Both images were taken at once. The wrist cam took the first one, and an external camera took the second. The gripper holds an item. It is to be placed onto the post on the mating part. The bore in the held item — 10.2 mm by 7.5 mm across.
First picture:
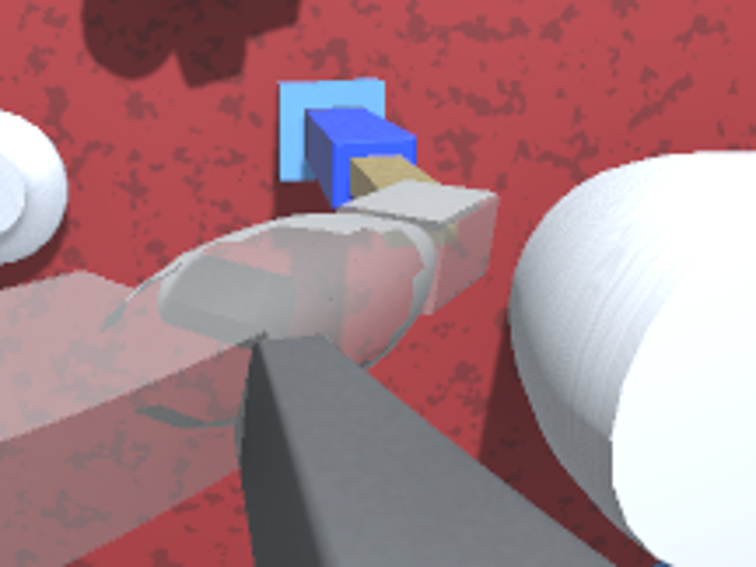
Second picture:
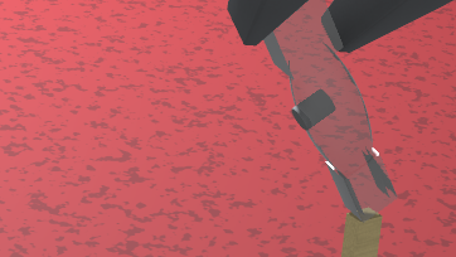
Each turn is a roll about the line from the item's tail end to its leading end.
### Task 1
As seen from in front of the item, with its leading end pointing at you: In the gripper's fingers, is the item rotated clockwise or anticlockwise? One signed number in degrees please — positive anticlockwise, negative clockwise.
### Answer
9
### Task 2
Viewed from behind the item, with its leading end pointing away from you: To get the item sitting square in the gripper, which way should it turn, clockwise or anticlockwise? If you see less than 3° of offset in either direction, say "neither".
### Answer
anticlockwise
